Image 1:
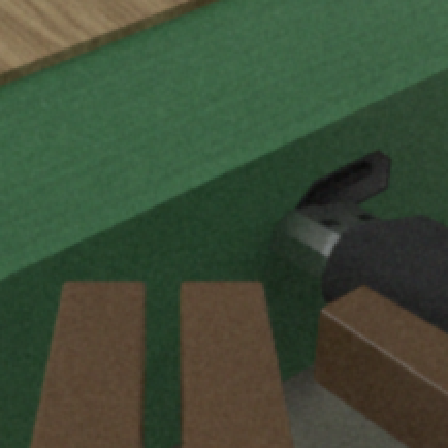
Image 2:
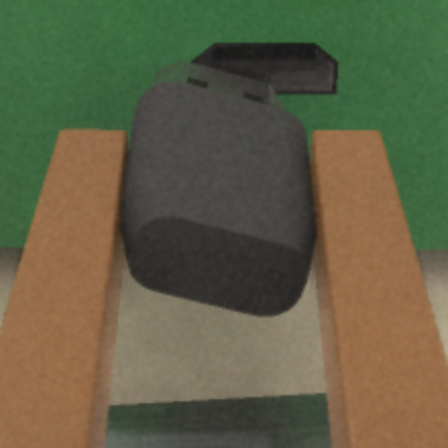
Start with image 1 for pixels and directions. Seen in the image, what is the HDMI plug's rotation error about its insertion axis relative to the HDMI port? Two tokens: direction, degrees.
clockwise 17
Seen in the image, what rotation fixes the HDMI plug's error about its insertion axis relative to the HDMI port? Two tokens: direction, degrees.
anticlockwise 17
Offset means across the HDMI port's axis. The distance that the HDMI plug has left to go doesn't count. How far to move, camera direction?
2.2 mm away from the camera.
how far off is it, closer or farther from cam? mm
closer, 2.2 mm
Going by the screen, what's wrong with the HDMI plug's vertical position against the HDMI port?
It's low
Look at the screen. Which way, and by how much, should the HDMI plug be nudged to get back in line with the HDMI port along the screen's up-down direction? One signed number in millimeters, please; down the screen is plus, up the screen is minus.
-4.8 mm
